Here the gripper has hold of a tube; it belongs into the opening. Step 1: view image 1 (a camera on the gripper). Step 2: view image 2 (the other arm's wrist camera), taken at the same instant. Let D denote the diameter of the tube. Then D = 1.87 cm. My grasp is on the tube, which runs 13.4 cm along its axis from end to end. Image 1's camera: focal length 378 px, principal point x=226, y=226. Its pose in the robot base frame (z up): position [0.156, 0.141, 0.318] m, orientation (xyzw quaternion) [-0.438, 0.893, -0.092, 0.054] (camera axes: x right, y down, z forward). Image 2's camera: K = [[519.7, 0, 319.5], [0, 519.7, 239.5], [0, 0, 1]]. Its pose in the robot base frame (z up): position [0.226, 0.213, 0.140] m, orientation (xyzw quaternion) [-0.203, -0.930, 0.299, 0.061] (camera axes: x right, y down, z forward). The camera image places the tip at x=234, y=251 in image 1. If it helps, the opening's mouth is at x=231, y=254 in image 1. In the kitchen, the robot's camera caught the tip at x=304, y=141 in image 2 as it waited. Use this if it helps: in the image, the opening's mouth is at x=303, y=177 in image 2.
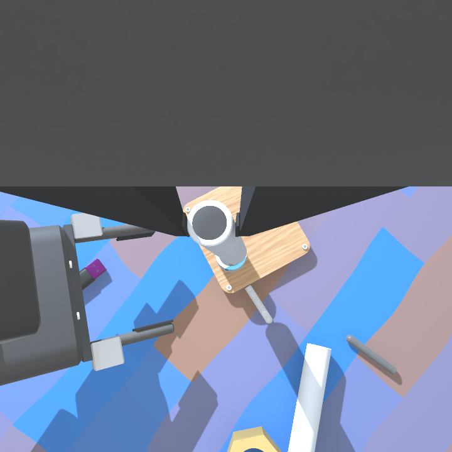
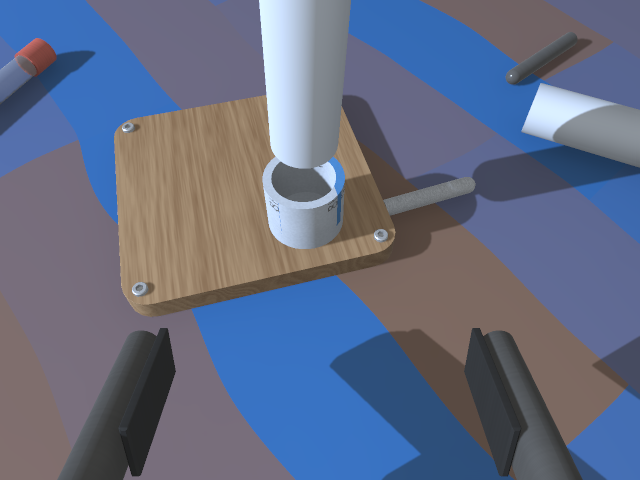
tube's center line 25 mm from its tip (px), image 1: x=231, y=248
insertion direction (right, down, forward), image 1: [0.02, 0.21, 0.98]
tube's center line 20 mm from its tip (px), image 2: x=304, y=86
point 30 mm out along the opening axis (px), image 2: x=299, y=93
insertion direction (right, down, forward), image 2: [0.01, 0.58, 0.81]
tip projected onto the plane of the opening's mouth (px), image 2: x=305, y=171
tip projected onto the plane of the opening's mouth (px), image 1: x=234, y=254
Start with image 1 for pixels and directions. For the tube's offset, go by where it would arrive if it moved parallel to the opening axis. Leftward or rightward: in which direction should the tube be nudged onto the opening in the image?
Leftward
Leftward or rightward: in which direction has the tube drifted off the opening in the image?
Rightward
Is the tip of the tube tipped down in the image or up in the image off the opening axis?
up
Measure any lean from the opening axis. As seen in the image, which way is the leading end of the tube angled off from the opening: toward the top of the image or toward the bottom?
top
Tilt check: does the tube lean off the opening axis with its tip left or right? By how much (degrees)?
4° right
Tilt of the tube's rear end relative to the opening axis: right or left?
left
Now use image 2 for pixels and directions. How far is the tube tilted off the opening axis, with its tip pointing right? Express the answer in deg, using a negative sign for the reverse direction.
-2
